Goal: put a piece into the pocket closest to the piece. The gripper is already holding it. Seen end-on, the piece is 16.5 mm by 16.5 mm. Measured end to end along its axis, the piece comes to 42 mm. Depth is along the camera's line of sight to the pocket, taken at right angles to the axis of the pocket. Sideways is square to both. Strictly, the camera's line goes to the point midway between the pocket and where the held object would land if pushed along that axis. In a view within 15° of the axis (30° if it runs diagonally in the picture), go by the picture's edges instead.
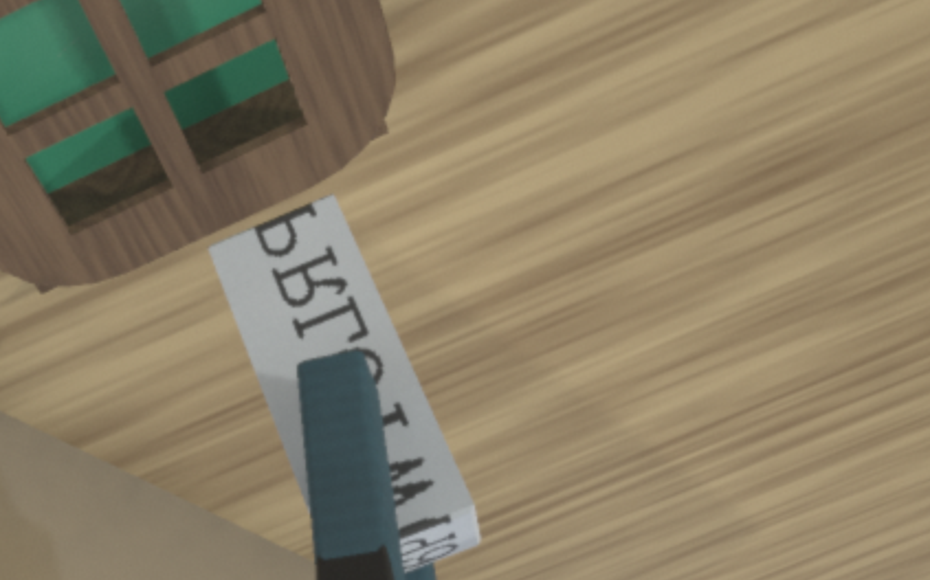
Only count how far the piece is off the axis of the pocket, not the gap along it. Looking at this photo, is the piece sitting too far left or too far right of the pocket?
It's sitting too far left.

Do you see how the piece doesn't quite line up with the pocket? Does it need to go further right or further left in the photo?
It needs to go further right.

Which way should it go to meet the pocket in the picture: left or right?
Right

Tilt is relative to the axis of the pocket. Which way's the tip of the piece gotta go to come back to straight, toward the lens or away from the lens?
Away

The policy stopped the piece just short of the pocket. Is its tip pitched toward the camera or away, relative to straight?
Its tip is pitched toward the camera.
